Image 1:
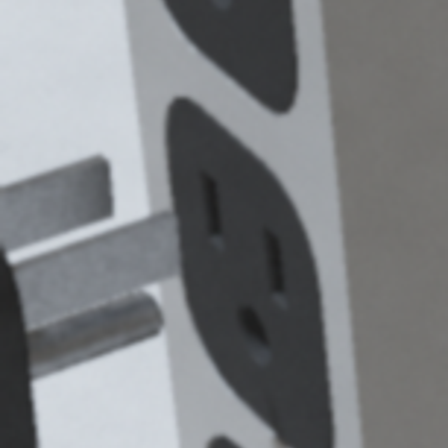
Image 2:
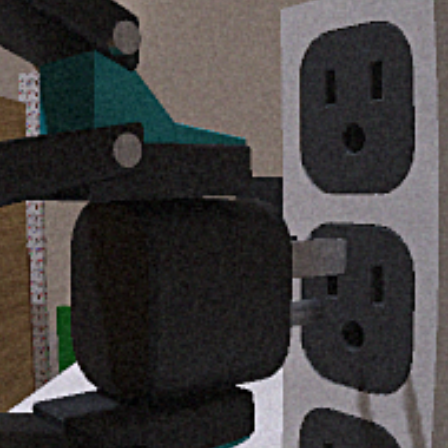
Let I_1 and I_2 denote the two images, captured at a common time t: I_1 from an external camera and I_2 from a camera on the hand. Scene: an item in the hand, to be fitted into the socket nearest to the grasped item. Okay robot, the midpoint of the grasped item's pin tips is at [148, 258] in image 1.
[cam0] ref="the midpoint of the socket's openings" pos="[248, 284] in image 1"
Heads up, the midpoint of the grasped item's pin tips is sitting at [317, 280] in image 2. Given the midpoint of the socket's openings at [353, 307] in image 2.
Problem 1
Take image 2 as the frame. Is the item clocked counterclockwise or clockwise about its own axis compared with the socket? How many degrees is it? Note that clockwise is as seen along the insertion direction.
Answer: 0°
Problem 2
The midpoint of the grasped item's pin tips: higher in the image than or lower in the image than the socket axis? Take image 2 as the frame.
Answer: Higher
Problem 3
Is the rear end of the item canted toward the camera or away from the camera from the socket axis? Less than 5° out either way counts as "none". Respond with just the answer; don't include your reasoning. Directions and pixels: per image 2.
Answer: none
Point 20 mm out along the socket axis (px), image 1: [58, 351]
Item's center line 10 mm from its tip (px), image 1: [53, 292]
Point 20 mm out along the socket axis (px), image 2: [277, 320]
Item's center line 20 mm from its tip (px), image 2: [237, 288]
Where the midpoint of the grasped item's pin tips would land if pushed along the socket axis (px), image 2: [353, 275]
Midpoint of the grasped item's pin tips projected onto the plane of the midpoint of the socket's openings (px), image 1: [241, 226]
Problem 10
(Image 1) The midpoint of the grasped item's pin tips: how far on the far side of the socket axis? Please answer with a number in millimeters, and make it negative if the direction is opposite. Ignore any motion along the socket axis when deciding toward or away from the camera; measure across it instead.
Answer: -4
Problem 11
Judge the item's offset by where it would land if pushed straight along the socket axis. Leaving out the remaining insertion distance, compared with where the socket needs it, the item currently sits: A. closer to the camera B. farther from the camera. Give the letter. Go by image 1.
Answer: A
